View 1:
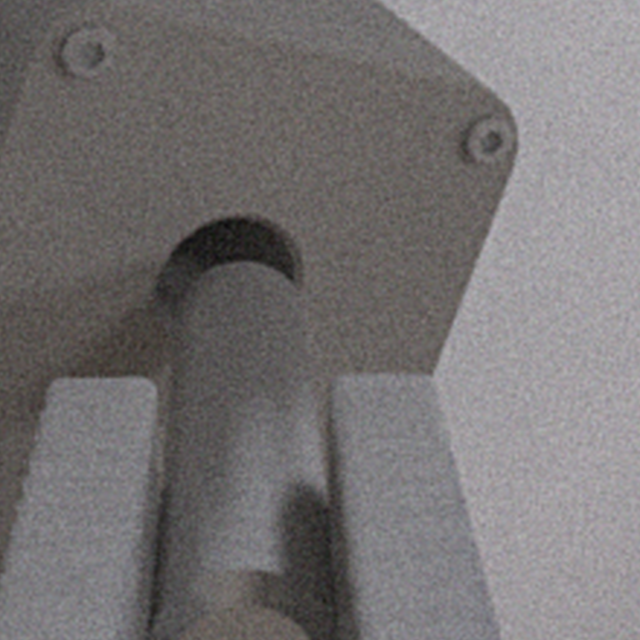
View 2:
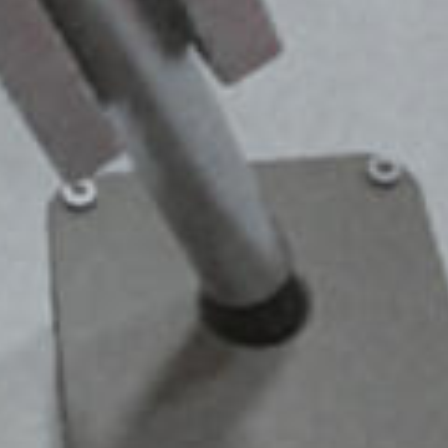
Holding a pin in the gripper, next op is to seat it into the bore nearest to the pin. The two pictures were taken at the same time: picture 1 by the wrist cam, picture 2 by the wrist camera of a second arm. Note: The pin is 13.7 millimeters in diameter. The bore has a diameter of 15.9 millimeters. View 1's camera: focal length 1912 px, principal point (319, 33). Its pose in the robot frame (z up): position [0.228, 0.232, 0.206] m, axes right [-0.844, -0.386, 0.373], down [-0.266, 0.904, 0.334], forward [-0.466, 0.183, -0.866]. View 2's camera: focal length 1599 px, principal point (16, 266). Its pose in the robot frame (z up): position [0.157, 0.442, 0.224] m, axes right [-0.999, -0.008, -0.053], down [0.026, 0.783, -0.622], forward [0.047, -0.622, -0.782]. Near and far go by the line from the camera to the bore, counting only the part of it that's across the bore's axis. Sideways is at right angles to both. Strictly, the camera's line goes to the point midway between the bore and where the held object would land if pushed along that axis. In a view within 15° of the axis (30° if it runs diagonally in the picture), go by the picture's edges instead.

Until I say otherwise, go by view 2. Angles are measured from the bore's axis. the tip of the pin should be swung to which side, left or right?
left

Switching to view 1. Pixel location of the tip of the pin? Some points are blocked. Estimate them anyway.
(241, 318)

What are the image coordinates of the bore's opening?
(228, 289)

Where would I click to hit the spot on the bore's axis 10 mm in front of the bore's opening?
(260, 332)

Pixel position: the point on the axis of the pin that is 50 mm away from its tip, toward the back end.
(243, 543)

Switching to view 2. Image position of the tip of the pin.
(250, 273)

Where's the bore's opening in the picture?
(253, 301)

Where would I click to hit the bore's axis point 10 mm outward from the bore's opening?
(258, 259)

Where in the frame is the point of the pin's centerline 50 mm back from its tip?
(124, 42)

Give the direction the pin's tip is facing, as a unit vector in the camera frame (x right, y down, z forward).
[0.41, 0.57, 0.71]

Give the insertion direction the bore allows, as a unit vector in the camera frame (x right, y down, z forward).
[0.05, 0.62, 0.78]

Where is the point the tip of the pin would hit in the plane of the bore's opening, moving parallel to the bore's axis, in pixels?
(247, 302)

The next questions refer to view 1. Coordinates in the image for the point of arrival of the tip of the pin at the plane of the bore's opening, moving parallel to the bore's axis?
(220, 288)

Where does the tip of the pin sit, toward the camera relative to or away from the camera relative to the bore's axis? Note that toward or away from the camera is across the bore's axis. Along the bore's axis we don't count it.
toward

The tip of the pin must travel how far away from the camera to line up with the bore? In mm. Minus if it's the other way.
0.7

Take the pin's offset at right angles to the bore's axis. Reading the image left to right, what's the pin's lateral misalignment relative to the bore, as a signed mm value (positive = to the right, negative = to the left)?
-0.7 mm
